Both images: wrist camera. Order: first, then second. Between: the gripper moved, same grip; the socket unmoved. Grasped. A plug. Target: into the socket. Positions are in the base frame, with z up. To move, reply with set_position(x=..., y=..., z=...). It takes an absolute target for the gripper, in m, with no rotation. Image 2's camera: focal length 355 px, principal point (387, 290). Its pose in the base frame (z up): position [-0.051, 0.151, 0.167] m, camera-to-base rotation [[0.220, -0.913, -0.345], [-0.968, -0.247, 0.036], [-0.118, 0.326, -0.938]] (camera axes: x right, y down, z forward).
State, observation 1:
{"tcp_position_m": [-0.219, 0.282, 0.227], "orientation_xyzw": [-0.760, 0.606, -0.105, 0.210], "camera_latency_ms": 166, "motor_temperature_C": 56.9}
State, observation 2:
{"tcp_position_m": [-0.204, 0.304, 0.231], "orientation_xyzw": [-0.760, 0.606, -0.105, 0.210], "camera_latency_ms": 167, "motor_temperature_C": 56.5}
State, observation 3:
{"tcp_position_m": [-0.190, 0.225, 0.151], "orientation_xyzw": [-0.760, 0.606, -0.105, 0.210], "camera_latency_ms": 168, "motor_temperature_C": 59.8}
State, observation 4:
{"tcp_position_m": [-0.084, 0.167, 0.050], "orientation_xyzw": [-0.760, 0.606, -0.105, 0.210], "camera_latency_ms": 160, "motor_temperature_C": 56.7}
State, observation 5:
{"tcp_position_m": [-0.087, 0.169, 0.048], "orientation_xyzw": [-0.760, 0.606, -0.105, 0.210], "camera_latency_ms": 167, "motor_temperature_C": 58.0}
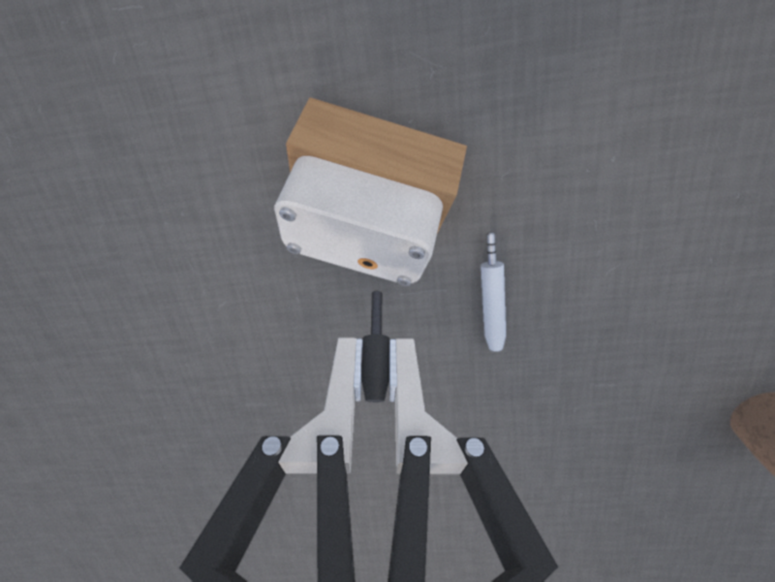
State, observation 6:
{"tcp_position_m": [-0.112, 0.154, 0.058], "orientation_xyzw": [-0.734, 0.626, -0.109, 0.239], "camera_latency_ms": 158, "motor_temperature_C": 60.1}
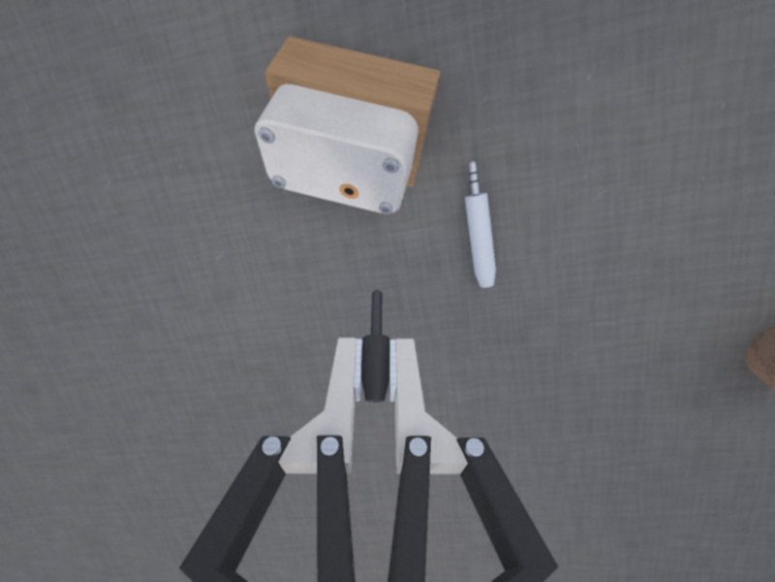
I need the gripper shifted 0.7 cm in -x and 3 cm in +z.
set_position(x=-0.119, y=0.154, z=0.088)
